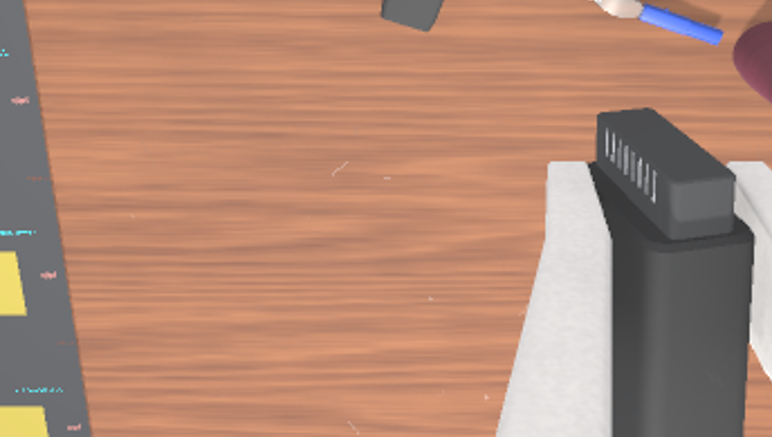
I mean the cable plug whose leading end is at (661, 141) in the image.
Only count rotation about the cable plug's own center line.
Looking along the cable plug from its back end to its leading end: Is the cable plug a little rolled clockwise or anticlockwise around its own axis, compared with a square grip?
Clockwise
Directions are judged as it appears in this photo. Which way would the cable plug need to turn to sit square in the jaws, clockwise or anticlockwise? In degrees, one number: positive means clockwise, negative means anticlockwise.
15
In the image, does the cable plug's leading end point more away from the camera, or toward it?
Toward
